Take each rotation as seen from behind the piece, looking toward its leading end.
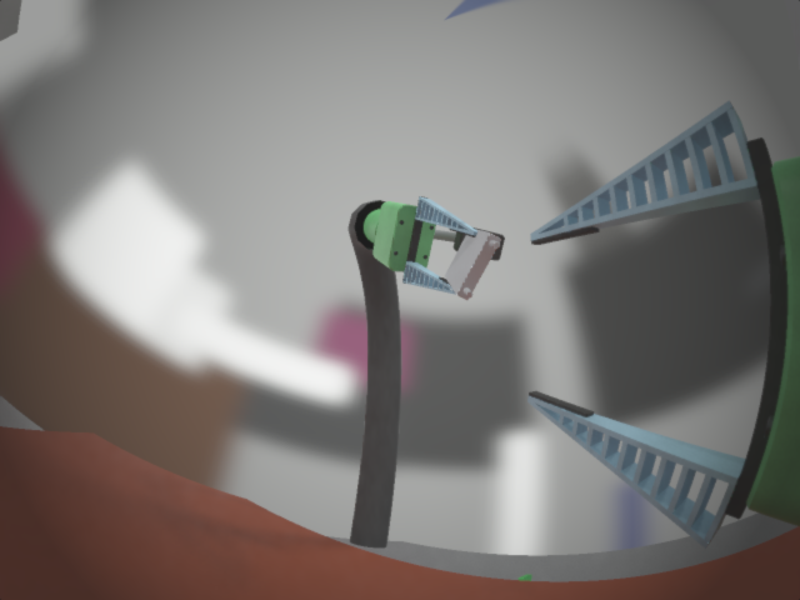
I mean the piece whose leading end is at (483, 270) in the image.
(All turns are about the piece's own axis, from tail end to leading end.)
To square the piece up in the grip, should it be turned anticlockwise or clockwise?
Clockwise
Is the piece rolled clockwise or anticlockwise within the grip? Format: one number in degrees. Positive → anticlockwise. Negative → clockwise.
15.8
